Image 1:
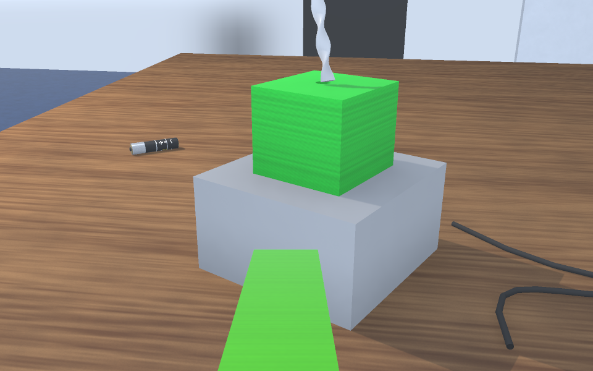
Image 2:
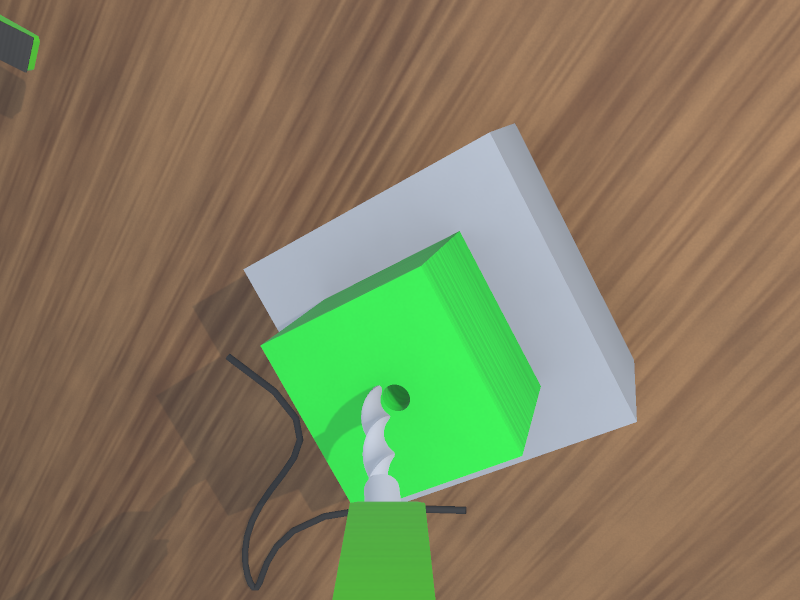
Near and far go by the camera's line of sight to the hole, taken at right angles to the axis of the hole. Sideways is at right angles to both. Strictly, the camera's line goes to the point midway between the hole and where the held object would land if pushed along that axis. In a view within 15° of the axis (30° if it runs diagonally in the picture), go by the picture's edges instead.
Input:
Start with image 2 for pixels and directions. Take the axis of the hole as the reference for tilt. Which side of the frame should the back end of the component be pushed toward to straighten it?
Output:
Left

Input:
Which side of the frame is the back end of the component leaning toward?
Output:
Right

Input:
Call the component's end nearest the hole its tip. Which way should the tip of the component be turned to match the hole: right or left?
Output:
Right

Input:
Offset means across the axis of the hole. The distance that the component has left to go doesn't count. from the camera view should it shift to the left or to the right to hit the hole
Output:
to the right

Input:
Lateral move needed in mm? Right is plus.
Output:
5 mm
